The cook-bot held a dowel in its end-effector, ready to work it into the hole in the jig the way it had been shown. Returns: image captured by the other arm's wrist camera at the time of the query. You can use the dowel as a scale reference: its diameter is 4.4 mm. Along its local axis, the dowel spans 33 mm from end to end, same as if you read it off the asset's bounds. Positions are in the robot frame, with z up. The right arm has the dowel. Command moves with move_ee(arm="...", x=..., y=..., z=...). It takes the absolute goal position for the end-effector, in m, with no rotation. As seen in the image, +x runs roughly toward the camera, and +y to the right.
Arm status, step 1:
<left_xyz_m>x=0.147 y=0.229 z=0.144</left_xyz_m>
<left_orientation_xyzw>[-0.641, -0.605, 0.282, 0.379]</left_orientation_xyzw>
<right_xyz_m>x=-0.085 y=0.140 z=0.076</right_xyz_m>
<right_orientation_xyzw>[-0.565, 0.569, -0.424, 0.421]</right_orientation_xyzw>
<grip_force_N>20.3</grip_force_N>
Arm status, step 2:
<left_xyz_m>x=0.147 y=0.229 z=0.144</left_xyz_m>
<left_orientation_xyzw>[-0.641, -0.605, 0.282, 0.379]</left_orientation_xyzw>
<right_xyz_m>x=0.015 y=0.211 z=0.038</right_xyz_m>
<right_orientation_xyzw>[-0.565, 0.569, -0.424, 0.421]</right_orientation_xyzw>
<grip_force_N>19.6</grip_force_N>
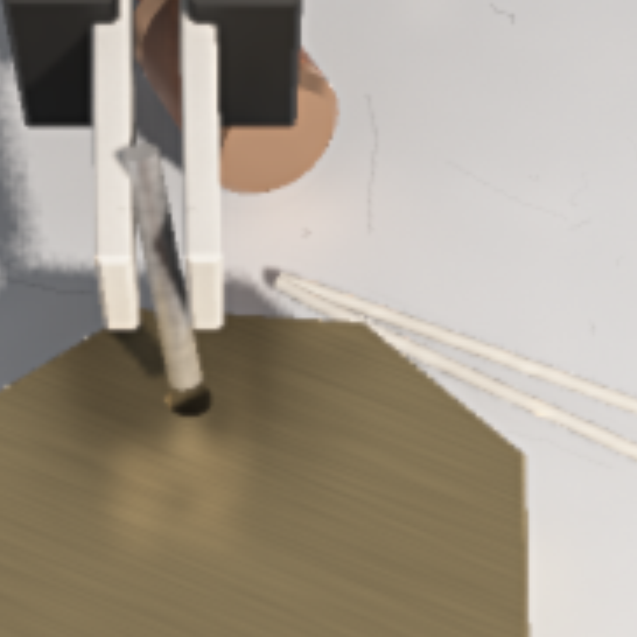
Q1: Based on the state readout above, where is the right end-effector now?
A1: x=0.015 y=0.211 z=0.038
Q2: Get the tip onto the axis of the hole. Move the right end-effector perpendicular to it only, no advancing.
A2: move_ee(arm="right", x=0.015, y=0.211, z=0.038)
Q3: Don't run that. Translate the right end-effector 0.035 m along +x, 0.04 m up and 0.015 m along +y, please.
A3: move_ee(arm="right", x=0.050, y=0.226, z=0.078)
